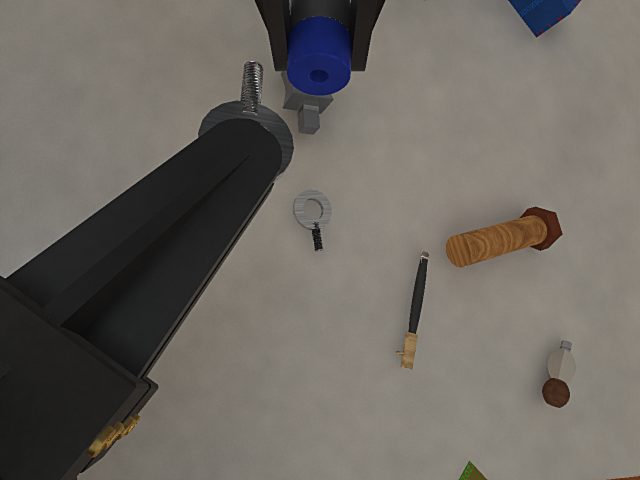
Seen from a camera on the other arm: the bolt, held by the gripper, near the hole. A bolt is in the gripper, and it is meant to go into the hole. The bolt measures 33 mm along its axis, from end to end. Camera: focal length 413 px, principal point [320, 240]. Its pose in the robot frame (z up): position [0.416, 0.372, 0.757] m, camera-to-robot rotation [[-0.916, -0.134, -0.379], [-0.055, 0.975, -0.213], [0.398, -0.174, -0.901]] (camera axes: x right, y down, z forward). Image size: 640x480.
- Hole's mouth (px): [318, 76]
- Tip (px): [253, 67]
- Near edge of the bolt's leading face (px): [253, 60]
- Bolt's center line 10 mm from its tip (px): [250, 100]
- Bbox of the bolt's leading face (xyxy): [244, 60, 263, 74]
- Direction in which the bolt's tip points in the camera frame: [0.02, -0.94, 0.34]
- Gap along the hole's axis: 3.4 mm
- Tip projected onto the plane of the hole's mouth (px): [254, 56]

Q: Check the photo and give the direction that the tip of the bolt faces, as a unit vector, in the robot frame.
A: [-0.02, -0.99, -0.14]

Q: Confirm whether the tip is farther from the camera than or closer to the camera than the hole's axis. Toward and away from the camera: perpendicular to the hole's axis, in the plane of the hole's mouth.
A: Closer

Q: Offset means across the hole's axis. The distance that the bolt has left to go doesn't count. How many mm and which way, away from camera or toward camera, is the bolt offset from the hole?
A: 5.5 mm toward the camera.

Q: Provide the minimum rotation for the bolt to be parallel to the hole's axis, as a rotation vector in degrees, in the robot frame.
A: [-3, 0, 1]

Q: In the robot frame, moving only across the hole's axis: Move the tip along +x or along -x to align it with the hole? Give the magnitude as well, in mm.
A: 17.7 mm -x

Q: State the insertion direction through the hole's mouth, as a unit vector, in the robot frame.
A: [0.00, -1.00, -0.08]
